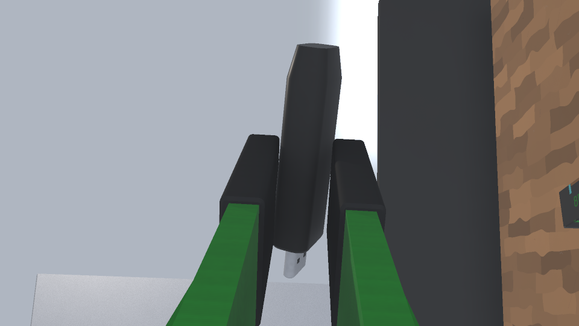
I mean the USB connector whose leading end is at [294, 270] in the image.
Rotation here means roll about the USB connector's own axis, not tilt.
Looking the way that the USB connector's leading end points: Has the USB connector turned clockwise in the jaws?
yes
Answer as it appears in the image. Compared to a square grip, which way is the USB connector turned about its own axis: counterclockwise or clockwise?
clockwise
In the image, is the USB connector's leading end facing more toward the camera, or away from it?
away
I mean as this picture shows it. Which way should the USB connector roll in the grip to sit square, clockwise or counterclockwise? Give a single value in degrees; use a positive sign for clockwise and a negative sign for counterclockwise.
-20
